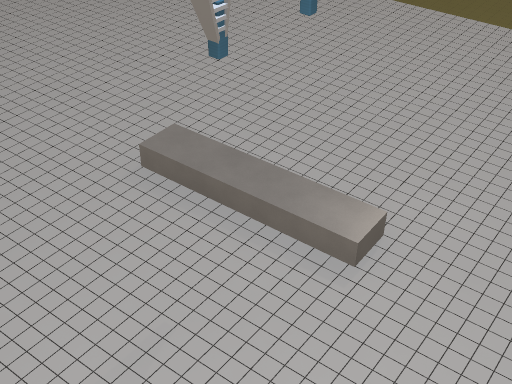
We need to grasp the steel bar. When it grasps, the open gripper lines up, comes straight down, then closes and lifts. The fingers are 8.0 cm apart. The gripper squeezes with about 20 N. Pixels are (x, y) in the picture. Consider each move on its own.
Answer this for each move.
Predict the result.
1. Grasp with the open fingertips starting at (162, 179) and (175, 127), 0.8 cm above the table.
It slips out of the fingers as they lift.
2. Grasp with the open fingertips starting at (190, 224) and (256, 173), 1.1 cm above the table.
A finger hits the steel bar on the way in.
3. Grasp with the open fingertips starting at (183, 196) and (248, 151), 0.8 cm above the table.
It swings in the fingers, since they grip too far from its center of mass.
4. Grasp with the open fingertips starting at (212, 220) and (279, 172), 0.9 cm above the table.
It's held firmly, and lifts cleanly.
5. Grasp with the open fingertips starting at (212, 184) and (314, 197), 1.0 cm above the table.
A finger hits the steel bar on the way in.
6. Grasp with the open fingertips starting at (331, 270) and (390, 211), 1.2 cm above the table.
It swings in the fingers, since they grip too far from its center of mass.
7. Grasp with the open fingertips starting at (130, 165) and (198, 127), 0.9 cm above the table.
It swings in the fingers, since they grip too far from its center of mass.
